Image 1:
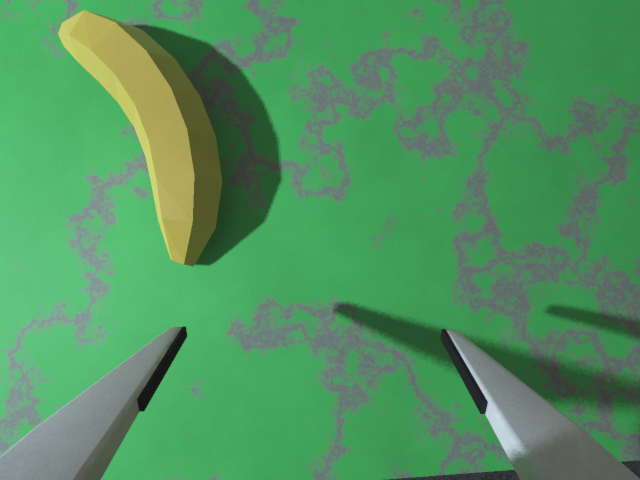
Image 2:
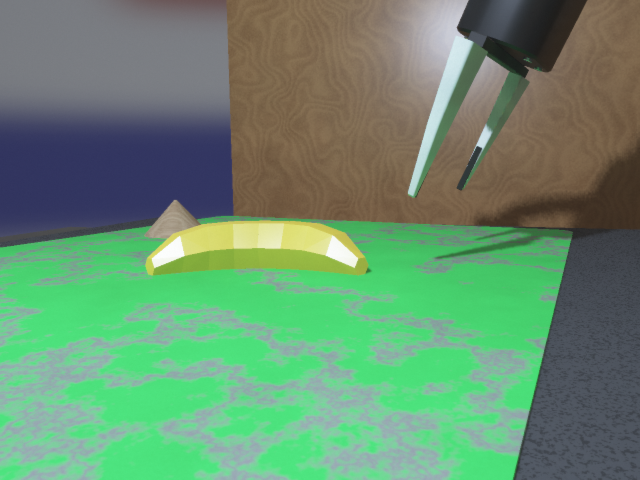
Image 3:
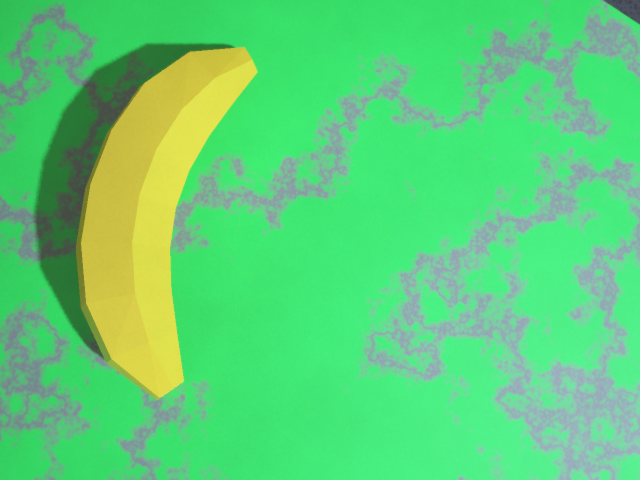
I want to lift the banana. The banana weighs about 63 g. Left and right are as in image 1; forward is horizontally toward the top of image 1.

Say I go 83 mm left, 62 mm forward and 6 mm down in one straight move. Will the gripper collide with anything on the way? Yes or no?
No
